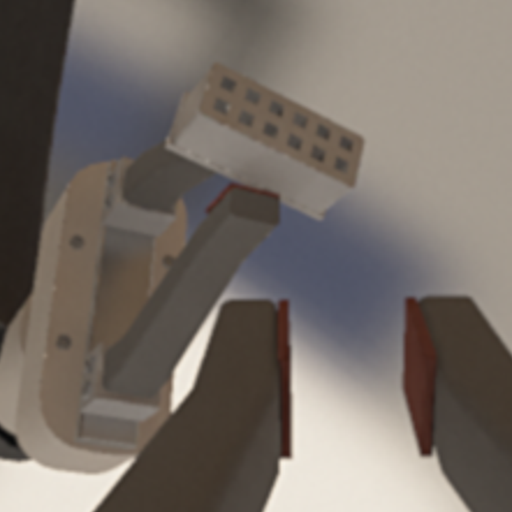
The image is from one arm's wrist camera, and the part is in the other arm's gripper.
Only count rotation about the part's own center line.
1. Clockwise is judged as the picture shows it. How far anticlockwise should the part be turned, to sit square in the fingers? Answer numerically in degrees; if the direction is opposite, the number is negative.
12
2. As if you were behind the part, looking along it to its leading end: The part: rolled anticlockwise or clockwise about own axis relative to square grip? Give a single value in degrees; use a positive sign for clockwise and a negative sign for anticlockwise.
-12
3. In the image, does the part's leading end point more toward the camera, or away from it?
Toward
